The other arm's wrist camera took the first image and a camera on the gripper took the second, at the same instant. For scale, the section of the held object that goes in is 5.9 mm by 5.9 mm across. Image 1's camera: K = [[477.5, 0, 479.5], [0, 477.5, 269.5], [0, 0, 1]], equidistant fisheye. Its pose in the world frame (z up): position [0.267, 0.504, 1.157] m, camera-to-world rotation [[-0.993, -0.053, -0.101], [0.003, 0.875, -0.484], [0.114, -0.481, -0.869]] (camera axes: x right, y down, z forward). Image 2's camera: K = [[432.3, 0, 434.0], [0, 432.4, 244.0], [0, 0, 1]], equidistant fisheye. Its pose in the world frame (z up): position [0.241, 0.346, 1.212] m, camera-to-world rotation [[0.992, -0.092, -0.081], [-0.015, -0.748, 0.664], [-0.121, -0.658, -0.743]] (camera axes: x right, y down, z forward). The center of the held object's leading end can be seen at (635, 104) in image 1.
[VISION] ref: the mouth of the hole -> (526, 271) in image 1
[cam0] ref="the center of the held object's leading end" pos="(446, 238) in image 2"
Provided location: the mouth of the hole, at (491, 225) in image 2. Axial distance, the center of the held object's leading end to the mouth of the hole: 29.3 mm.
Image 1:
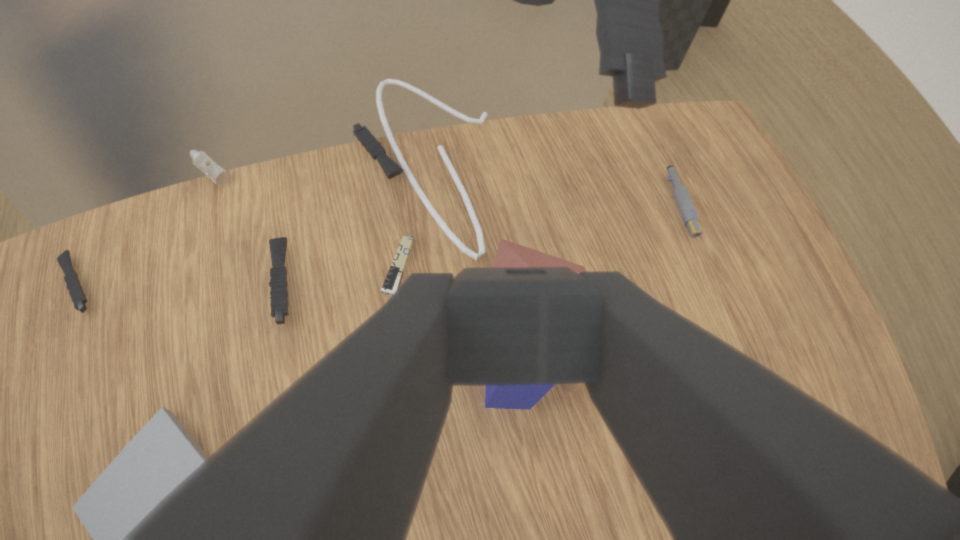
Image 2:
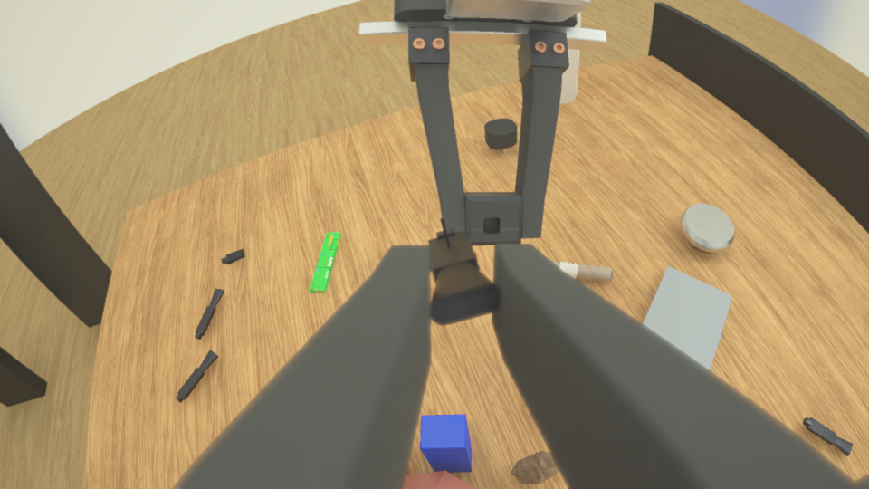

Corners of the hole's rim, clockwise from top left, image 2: (483, 217), (500, 217), (499, 234), (483, 234)
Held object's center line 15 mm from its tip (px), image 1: (629, 26)
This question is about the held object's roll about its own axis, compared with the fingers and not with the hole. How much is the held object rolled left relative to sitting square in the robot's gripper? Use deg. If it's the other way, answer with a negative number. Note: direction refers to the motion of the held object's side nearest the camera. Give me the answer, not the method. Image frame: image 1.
-14.5
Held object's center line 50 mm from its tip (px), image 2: (459, 282)
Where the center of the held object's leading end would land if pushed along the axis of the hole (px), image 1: (636, 271)
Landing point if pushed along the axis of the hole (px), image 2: (443, 223)
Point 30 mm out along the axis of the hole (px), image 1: (524, 98)
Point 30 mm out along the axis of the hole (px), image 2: (504, 241)
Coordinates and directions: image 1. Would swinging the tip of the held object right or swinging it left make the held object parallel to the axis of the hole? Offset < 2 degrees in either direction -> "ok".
ok
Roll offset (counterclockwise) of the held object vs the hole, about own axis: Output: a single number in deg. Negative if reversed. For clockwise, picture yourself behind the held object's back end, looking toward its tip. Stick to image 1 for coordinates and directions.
14.5
